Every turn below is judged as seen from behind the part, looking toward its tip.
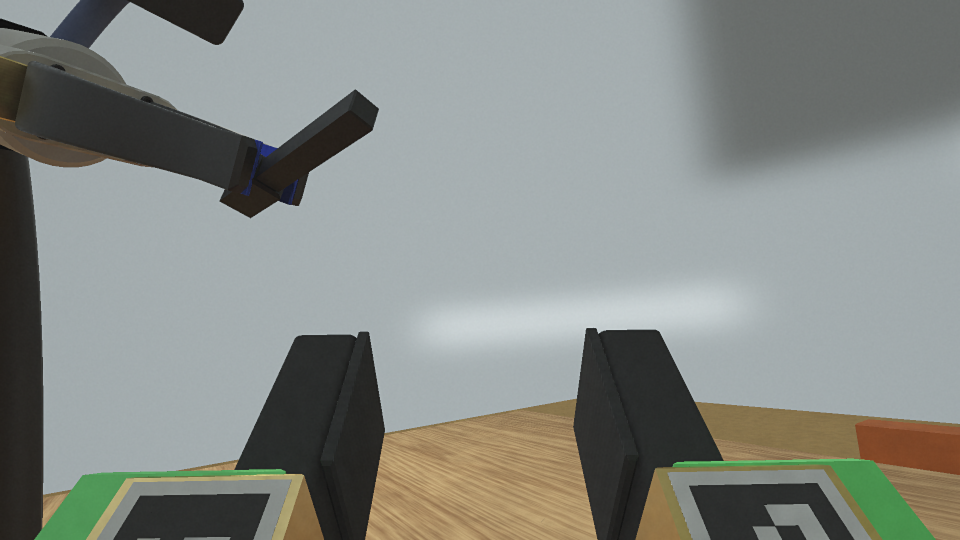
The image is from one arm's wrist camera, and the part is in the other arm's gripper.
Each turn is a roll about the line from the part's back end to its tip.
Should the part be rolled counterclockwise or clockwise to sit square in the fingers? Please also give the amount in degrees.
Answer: 26° clockwise
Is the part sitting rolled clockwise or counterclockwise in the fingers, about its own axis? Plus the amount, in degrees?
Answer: 26° counterclockwise
